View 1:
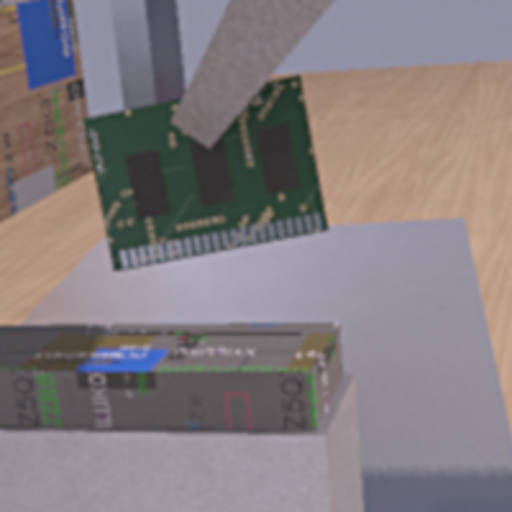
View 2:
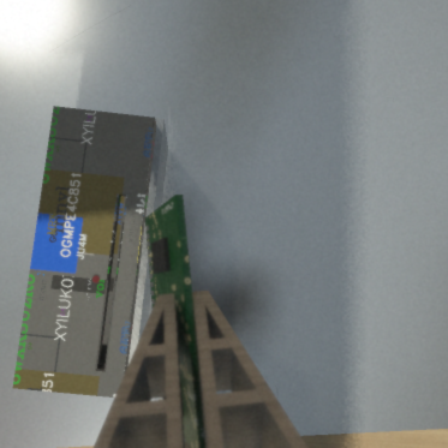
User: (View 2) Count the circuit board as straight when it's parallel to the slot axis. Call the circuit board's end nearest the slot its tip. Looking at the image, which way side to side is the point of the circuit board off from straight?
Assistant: Left

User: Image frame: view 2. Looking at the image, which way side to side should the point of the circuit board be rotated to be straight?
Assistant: Right

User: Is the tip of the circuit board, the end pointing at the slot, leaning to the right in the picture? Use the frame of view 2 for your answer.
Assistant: No

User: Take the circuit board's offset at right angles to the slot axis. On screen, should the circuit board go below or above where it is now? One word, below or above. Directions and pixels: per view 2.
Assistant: above

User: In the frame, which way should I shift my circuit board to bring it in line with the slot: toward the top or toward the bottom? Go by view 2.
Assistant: top

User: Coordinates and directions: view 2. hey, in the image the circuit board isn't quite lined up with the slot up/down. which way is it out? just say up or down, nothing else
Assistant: down

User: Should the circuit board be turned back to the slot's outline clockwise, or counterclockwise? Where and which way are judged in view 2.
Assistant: clockwise

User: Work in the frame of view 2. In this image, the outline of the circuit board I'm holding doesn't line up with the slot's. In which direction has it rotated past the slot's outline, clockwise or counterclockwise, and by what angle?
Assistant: Counterclockwise, 10.9°.

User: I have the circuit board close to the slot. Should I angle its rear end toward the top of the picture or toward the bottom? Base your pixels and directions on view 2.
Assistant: Bottom

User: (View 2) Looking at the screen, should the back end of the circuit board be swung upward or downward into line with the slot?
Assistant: downward

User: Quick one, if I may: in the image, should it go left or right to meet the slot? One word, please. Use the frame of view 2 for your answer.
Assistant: left
